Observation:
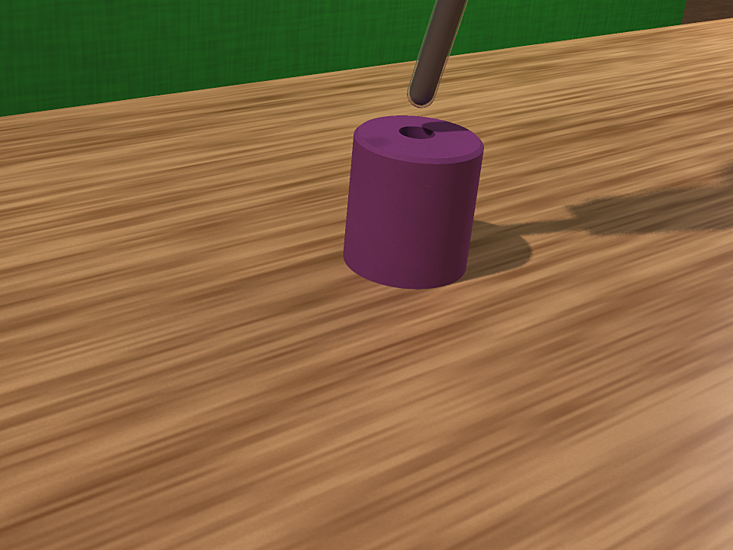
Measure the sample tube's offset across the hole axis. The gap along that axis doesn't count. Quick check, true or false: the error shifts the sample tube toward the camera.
False

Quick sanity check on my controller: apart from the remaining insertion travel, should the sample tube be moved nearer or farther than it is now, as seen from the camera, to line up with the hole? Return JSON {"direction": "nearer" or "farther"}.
{"direction": "nearer"}

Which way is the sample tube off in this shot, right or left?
It's off to the left.

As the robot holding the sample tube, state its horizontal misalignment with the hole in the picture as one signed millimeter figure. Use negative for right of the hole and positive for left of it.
+0.9 mm

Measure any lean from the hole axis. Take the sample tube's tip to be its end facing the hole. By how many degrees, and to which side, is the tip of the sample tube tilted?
11° to the left

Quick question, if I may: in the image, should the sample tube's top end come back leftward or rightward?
It should come back 11° leftward.

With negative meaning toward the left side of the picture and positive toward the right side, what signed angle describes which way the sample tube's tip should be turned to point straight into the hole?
+11°

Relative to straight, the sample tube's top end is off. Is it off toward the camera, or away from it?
toward
